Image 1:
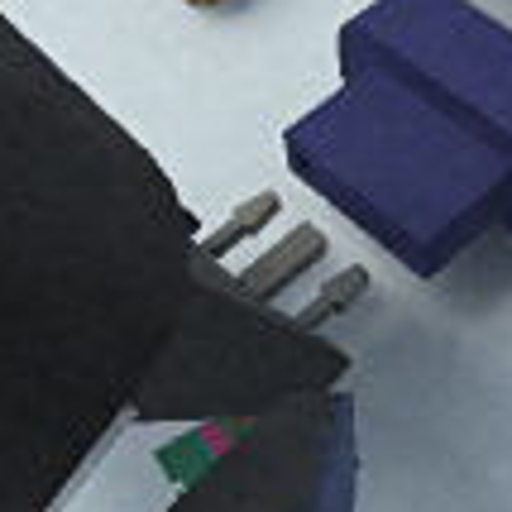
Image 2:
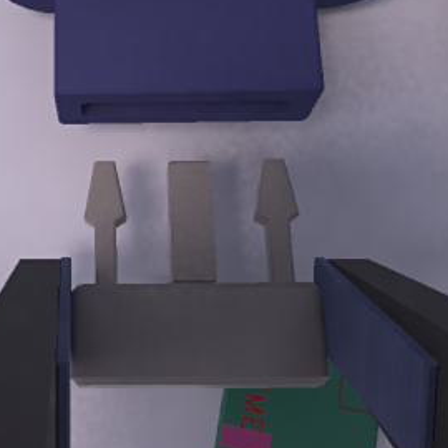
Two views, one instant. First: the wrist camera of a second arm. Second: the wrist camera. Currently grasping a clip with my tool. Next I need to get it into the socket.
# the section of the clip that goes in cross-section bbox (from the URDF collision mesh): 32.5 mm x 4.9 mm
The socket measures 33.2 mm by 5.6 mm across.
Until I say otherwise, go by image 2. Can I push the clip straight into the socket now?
Yes. It's lined up and straight, so guide it straight in.

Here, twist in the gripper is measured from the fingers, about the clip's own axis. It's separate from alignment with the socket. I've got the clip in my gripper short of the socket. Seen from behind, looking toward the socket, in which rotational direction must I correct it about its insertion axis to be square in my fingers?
Clockwise

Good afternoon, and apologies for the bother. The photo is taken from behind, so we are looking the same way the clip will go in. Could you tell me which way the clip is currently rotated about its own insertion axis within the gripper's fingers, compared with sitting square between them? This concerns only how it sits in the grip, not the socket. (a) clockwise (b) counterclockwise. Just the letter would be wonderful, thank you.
b
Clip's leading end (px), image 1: (318, 234)
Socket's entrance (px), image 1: (352, 206)
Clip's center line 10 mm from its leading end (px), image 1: (281, 265)
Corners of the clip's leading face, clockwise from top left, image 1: (268, 187), (369, 270), (370, 284), (271, 201)
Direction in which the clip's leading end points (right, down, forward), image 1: [0.69, -0.60, 0.41]
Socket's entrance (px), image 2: (185, 108)
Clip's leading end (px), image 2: (187, 164)
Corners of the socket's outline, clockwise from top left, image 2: (80, 103), (293, 99), (287, 112), (82, 116)
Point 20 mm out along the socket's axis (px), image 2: (190, 230)
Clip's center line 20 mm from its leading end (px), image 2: (193, 292)
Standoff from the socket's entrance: 9.5 mm
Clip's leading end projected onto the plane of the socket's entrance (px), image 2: (185, 108)
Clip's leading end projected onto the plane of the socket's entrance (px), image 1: (352, 206)

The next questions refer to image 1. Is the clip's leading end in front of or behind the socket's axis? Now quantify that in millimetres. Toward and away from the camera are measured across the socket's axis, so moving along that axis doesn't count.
0.1 mm behind

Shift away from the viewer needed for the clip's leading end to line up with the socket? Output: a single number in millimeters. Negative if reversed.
-0.1
